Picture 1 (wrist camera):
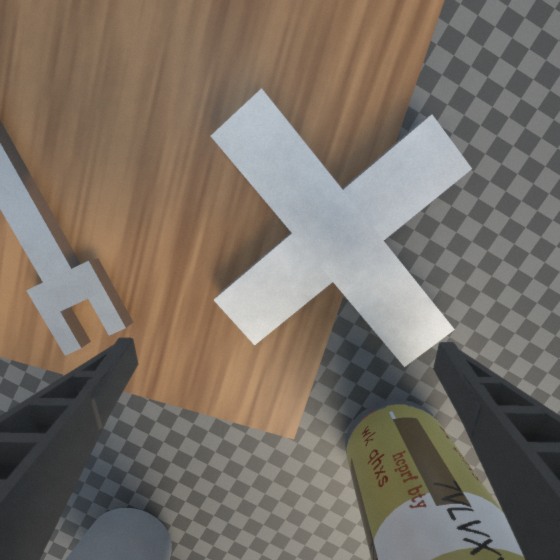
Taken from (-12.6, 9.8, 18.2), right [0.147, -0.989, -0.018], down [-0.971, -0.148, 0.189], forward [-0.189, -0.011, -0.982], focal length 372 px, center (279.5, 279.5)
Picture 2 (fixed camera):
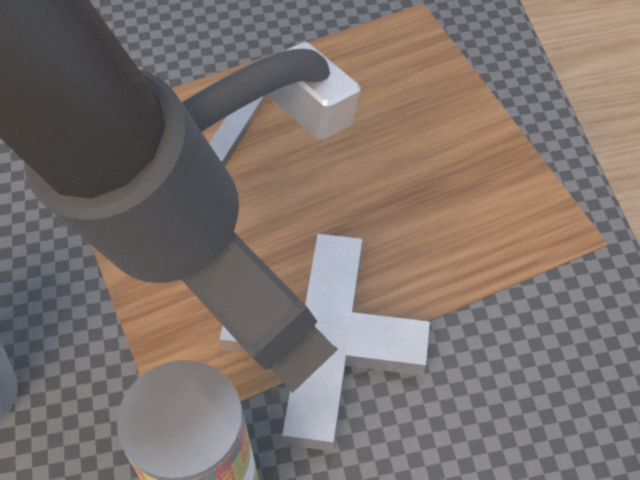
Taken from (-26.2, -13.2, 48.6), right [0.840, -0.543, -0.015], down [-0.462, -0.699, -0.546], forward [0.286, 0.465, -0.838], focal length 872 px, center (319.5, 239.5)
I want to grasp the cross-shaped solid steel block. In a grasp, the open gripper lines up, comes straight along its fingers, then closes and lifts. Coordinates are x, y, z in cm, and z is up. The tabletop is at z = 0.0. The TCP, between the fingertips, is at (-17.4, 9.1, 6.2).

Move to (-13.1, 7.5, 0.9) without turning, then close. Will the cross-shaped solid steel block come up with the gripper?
Yes

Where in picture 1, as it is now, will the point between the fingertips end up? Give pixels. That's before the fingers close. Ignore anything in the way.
(332, 228)
